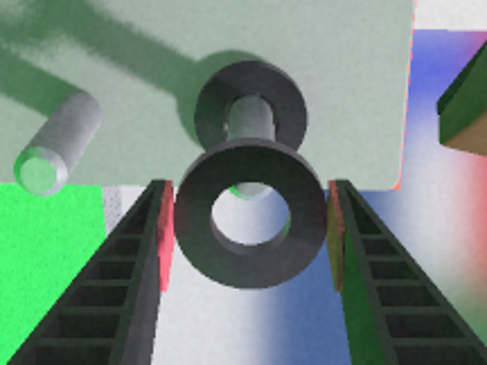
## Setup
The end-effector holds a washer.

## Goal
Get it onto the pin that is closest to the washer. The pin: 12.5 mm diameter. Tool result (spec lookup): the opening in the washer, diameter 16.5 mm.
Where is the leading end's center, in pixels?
x=250, y=209
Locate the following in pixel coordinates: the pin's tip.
x=250, y=179
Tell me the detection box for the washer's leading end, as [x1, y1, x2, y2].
[175, 137, 325, 276]
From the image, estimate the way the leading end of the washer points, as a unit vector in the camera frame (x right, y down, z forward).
[0.00, -0.30, 0.95]
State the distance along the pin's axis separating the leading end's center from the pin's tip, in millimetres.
15.4 mm
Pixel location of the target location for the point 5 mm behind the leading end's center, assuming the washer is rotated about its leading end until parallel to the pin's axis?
x=250, y=218
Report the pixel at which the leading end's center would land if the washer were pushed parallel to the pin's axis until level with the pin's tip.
x=250, y=182
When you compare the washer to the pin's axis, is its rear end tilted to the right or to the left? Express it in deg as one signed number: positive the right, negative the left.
0
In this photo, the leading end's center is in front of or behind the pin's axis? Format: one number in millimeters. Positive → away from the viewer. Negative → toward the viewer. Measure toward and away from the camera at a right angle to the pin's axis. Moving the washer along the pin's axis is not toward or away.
0.8
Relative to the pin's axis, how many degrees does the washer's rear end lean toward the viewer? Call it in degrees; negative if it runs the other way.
2
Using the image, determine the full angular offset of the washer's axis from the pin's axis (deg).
2 deg
